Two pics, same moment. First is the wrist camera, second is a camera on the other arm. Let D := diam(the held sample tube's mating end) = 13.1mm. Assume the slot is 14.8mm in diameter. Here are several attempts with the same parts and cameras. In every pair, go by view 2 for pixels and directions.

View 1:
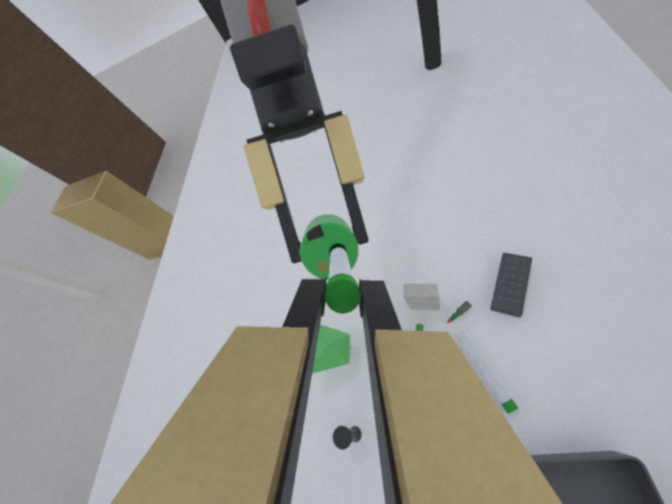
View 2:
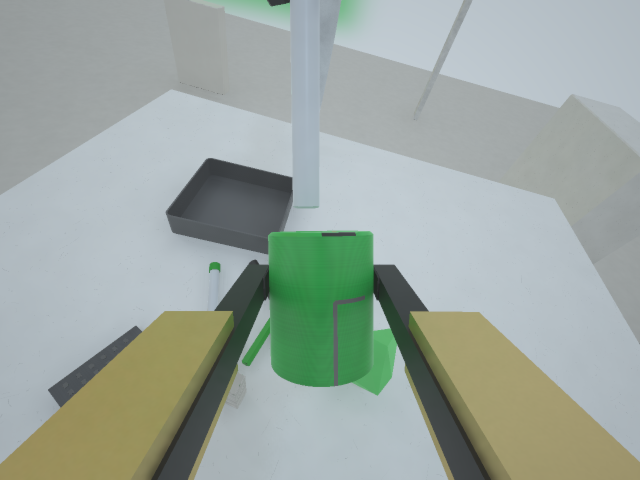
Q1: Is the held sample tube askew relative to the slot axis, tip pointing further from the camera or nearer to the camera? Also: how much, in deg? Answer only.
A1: 6 degrees further

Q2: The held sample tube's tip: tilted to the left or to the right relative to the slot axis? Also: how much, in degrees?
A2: 0 degrees

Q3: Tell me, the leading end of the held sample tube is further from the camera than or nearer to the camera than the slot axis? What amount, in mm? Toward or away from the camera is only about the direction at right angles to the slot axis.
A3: 0.2 mm further

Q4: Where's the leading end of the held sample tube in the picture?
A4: [306, 207]

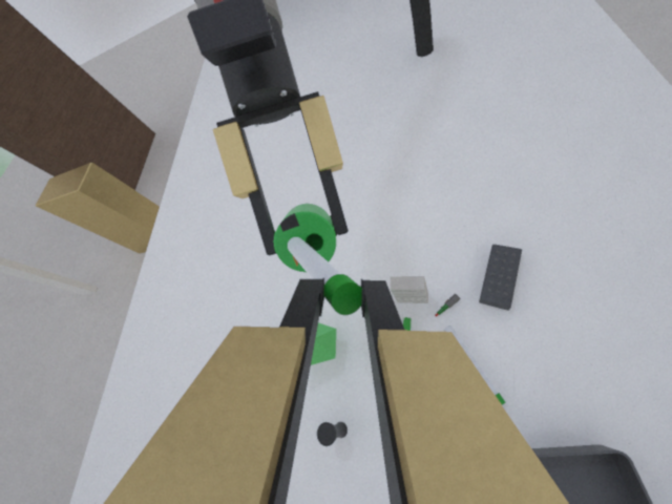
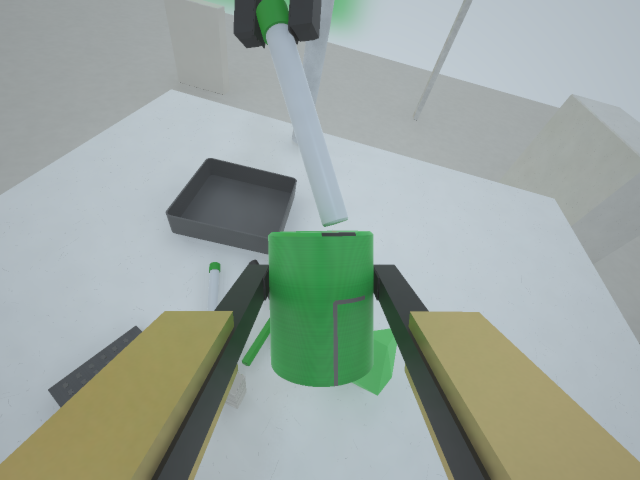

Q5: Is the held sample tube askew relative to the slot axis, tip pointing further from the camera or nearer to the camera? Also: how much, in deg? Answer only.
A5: 4 degrees nearer

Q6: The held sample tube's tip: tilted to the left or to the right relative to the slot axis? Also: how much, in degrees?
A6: 16 degrees right

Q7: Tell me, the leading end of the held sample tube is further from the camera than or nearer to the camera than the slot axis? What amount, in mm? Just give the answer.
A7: 3.4 mm nearer

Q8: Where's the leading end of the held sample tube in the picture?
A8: [335, 223]

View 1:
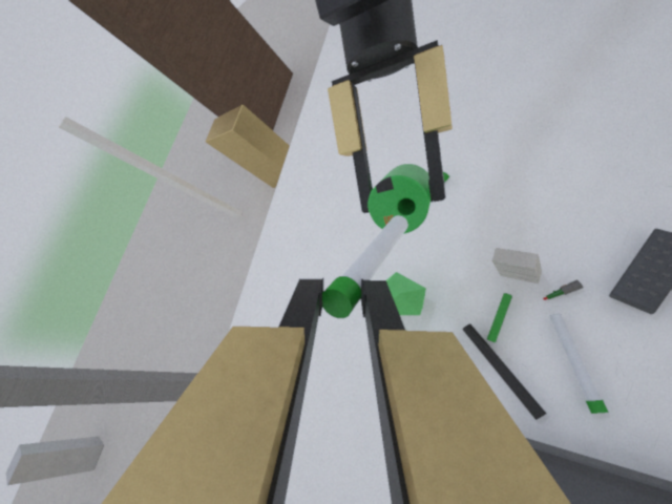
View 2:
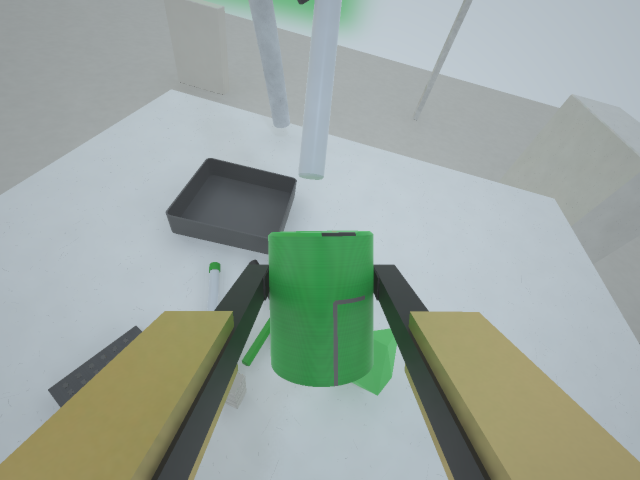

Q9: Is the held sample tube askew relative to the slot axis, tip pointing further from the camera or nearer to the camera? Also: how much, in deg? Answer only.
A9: 1 degree further

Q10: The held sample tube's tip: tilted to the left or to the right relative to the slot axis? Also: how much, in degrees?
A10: 6 degrees left

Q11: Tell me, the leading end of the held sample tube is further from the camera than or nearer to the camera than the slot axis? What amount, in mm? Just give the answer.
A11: 4.4 mm further

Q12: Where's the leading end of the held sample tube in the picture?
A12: [310, 177]

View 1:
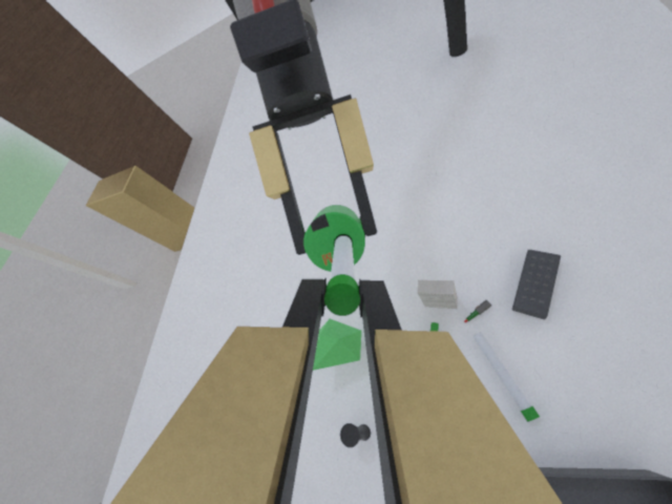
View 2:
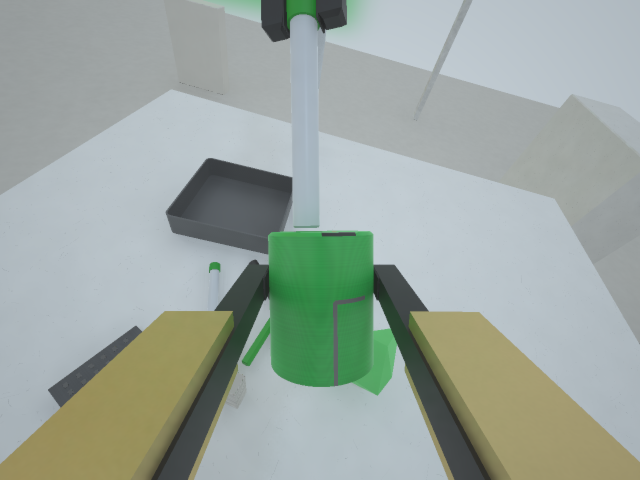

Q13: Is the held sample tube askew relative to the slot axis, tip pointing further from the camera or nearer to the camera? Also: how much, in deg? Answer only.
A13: 0 degrees

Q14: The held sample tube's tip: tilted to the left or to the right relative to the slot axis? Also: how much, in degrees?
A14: 0 degrees

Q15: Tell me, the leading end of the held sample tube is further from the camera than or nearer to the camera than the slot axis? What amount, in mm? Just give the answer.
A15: 0.0 mm

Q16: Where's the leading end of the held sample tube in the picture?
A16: [306, 227]

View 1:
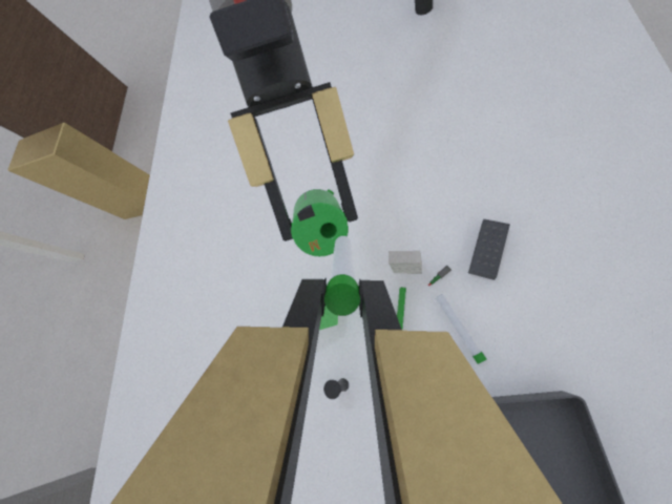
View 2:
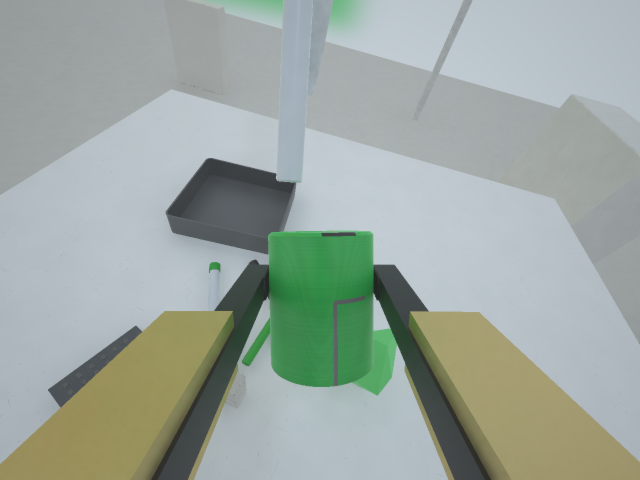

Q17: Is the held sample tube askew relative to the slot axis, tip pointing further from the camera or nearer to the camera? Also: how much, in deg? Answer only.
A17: 10 degrees further

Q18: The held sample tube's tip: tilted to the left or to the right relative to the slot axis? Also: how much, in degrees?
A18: 4 degrees left

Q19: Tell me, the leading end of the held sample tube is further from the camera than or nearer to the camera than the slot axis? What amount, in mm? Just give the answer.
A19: 5.8 mm further

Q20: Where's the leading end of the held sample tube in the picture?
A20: [289, 181]

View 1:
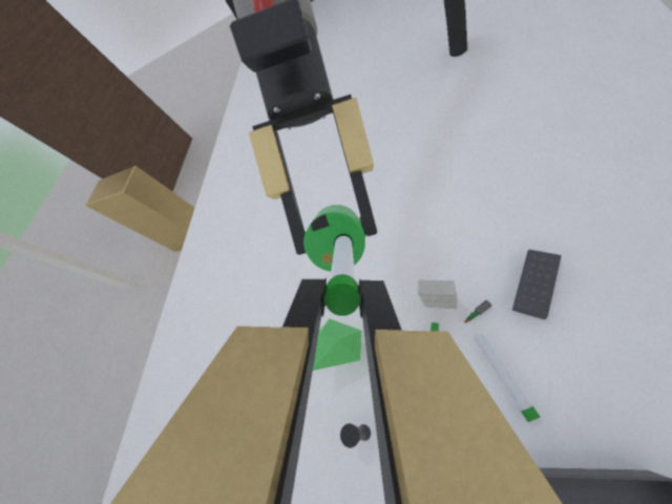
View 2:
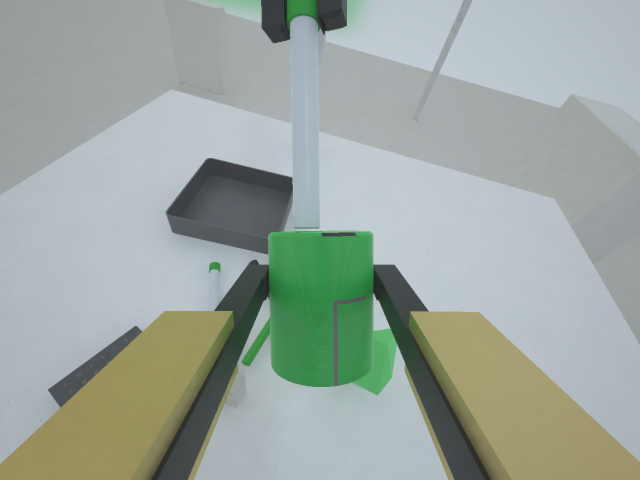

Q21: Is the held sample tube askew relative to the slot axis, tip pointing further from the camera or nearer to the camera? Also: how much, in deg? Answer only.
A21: 0 degrees

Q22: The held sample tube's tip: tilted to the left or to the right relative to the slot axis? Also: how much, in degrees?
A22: 0 degrees

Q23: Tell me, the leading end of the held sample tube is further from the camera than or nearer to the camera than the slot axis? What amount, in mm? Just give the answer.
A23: 0.1 mm further

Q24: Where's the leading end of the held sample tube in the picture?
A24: [306, 228]
